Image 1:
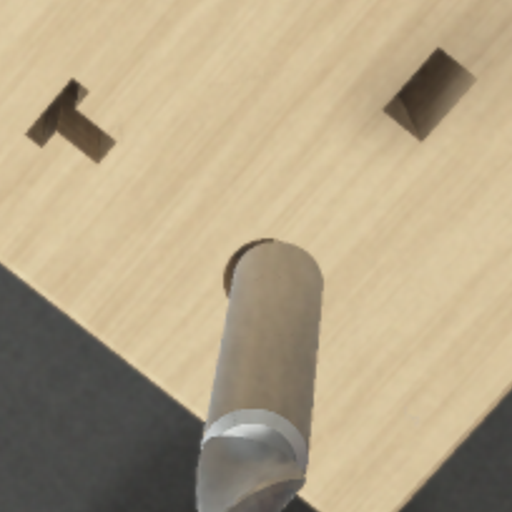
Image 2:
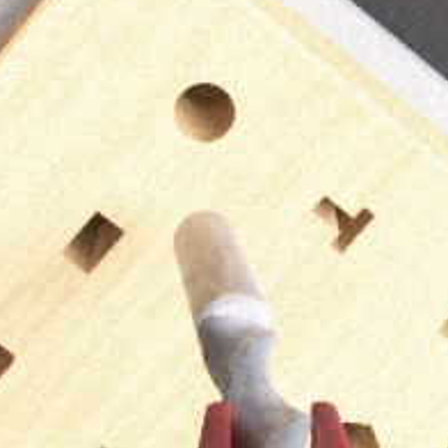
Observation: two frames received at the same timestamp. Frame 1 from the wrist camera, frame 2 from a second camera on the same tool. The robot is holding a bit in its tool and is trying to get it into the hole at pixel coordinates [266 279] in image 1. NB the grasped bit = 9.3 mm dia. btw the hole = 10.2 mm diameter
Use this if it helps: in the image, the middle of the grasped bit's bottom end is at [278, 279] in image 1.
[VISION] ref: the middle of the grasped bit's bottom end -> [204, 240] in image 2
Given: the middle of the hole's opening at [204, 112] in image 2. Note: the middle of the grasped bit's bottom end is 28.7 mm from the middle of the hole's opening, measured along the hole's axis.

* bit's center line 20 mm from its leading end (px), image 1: [266, 368]
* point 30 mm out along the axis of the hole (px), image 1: [281, 376]
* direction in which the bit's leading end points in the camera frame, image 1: [0.11, -0.29, 0.95]
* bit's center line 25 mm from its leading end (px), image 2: [224, 298]
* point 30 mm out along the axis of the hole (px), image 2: [201, 176]
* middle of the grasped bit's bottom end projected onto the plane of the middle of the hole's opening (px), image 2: [206, 172]
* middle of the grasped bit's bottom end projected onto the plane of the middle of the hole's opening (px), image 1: [264, 197]
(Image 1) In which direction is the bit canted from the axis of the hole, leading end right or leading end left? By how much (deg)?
7° right
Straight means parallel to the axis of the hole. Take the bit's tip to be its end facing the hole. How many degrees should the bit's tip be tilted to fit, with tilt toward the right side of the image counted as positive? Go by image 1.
-7°
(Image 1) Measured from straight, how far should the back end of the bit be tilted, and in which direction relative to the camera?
4°, toward the camera
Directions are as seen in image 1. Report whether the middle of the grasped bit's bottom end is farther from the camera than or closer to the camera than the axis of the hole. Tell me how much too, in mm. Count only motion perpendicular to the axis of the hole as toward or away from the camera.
10 mm closer
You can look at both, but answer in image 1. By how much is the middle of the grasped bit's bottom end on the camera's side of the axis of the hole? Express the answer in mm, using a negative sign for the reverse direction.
10
